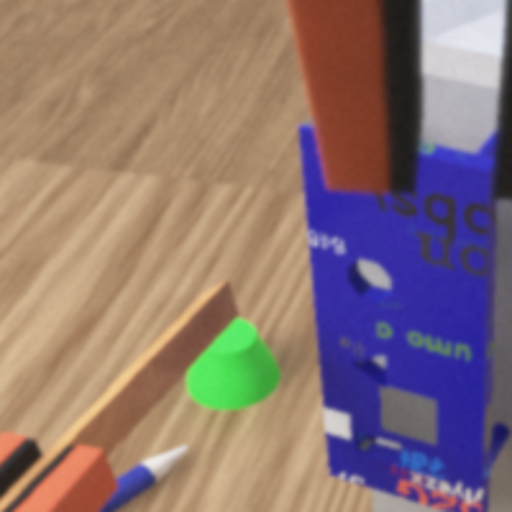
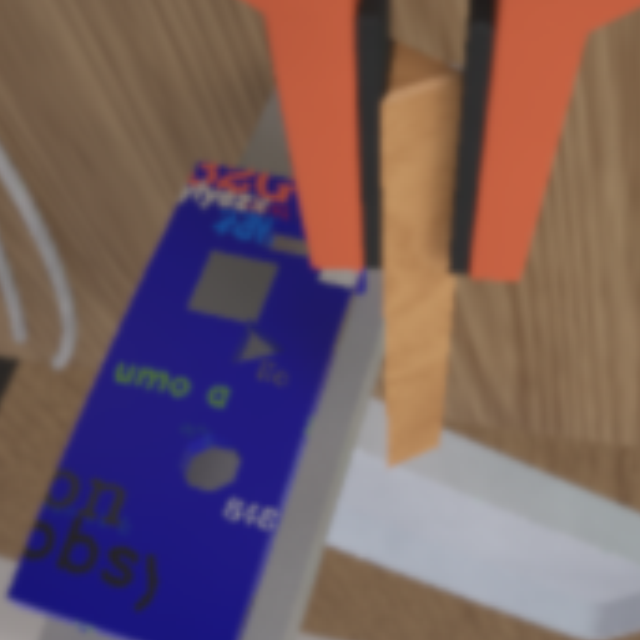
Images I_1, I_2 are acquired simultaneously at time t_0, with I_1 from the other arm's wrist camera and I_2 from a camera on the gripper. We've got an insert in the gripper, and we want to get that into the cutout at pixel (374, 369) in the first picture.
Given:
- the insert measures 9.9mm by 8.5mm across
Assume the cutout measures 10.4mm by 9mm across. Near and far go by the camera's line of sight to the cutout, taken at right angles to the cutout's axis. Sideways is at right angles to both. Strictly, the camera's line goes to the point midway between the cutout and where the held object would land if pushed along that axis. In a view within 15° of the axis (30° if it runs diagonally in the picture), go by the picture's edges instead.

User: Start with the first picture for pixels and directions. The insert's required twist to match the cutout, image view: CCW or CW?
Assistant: CW
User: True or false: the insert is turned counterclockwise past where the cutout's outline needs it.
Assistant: True
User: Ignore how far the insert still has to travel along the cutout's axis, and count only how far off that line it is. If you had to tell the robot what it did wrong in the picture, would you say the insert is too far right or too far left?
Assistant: I'd say it's too far left.
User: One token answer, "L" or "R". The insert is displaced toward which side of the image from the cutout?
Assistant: L
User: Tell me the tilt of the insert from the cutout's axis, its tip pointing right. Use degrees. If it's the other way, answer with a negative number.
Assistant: 0
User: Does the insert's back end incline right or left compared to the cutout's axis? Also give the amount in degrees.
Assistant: 0°
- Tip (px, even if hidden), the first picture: (224,294)
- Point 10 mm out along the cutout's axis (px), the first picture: (354,395)
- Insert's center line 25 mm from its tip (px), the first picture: (162,359)
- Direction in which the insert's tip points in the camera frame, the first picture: [0.37, -0.57, 0.73]
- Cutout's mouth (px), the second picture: (254,343)
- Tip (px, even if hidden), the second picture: (406,445)
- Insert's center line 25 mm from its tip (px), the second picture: (407,374)
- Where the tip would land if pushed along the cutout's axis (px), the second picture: (406,461)
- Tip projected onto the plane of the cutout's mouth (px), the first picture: (239,279)
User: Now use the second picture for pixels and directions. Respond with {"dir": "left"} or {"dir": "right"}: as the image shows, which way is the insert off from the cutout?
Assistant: {"dir": "right"}
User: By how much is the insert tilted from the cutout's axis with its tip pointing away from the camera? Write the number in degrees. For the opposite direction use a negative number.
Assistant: 0
